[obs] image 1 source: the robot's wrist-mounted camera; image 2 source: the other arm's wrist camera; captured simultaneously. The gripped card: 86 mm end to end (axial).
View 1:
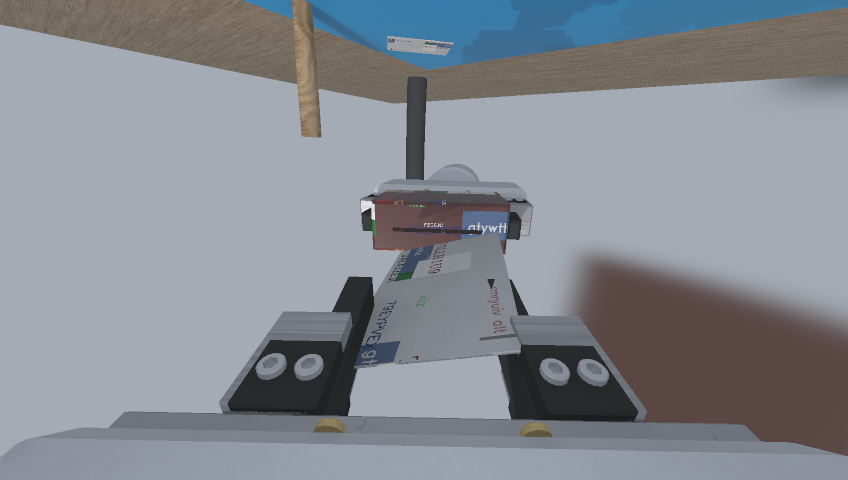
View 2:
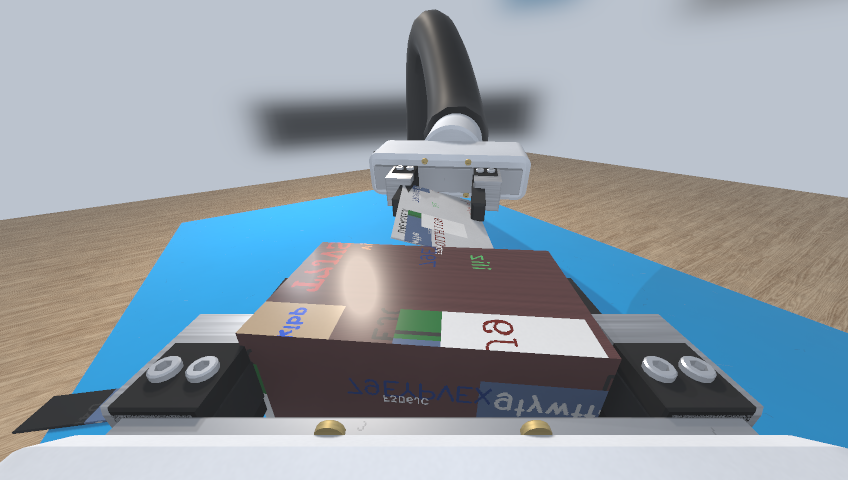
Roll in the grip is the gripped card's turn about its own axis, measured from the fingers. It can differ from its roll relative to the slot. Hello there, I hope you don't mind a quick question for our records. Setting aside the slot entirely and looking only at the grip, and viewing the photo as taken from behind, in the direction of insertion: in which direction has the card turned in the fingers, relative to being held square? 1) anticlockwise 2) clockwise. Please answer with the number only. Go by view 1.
1
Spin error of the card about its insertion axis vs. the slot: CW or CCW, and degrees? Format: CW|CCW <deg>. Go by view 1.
CCW 16
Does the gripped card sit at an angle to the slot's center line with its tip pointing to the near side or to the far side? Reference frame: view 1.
Near side
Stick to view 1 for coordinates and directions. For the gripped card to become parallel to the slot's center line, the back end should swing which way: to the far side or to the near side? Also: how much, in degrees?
Near side, 3°
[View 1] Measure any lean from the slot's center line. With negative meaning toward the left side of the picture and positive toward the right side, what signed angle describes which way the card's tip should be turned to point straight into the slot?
-5°
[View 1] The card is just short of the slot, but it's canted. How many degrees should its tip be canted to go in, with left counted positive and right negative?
+5°
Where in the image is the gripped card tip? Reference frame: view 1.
(447, 242)
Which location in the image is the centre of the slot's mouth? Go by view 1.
(437, 230)
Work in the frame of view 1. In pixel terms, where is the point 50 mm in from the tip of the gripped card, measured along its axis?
(436, 290)
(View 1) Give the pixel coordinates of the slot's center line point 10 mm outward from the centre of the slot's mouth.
(436, 235)
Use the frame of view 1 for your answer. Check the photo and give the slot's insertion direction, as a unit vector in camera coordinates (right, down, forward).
[0.08, -0.30, 0.95]
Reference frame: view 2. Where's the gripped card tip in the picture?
(446, 251)
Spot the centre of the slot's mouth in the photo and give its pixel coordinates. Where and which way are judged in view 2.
(429, 276)
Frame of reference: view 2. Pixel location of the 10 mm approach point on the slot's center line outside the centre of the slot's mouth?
(431, 264)
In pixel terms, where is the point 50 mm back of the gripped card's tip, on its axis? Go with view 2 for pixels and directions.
(441, 211)
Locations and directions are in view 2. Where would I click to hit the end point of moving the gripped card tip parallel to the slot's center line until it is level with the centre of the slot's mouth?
(445, 277)
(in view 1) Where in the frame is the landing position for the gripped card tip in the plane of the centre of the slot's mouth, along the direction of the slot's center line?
(447, 231)
